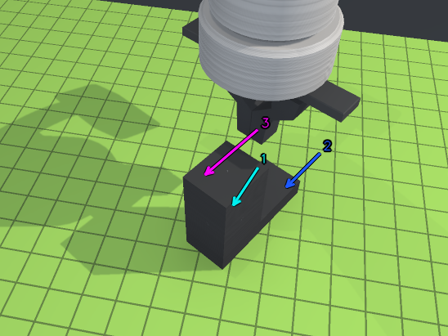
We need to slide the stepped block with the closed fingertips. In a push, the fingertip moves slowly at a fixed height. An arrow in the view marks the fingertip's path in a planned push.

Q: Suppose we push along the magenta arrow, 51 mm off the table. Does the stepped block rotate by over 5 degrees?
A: Yes.
